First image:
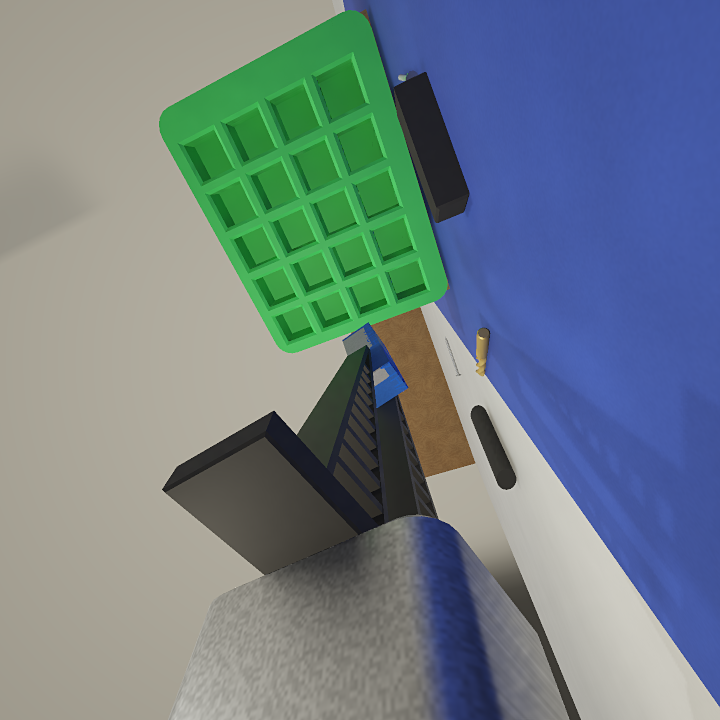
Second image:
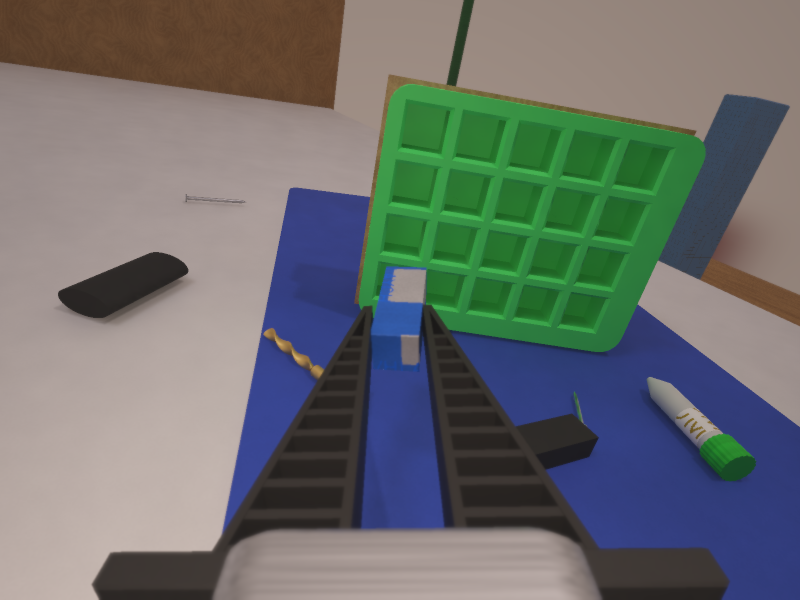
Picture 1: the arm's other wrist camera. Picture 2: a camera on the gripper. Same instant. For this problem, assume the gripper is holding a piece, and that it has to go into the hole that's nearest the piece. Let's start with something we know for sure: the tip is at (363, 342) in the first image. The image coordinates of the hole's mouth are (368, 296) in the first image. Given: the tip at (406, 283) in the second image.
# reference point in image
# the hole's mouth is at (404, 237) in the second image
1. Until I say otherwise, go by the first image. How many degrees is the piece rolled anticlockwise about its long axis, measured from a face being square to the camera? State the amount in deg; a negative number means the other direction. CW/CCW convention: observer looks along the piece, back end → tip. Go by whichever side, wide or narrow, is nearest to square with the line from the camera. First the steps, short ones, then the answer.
Across its tip, its midline runs from (350, 351) to (376, 333)
Square to the camera, that would run from (349, 348) to (377, 335)
So it's rolled about 11° anticlockwise
Answer: 11
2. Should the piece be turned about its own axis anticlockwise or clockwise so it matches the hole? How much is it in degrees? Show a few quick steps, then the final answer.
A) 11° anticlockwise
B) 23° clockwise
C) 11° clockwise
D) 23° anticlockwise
Across its tip, its midline runs from (350, 351) to (376, 333)
Matched to the hole, that would run from (349, 348) to (377, 335)
So it's rolled about 11° anticlockwise
Answer: C
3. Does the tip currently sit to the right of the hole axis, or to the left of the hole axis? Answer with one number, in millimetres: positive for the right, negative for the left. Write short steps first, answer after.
Tip at (363, 342), hole at (368, 296)
Gap along the axis ≈ 67.9 mm
Pushed straight in, it lands at (364, 300)
Its miss has a component of 4.1 px to the left
Scale that way ≈ 1.51 px/mm
Offset = 4.1 / 1.51 = 2.7 mm
Answer: -2.7
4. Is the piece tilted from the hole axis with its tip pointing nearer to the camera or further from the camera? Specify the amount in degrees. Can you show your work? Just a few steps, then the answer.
Tip at (363, 342)
30 mm back along its center line: (376, 371)
If it were straight, that would be at (363, 371)
The difference has a component of 1.1 px further from the camera
At about 2.07 px/mm, that's 1.1 / 2.07 = 0.5 mm
Its back end leans asin(0.5 / 30) = 1° that way, so its tip points nearer to the camera
Answer: 1° nearer
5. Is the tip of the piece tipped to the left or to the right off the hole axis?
left
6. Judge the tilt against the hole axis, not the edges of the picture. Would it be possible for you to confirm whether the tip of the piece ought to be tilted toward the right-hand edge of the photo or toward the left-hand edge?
It ought to be tilted toward the right-hand edge.
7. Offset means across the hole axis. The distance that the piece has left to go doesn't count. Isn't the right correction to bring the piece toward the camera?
Yes
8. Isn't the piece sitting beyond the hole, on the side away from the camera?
Yes
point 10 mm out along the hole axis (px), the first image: (368, 301)
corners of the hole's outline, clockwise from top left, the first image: (348, 288), (377, 277), (387, 304), (360, 315)
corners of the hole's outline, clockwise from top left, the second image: (389, 216), (427, 222), (419, 258), (383, 252)
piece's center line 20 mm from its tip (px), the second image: (401, 313)
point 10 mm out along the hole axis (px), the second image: (405, 243)
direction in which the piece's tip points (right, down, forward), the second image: [0.13, -0.58, 0.80]
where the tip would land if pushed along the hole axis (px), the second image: (403, 230)
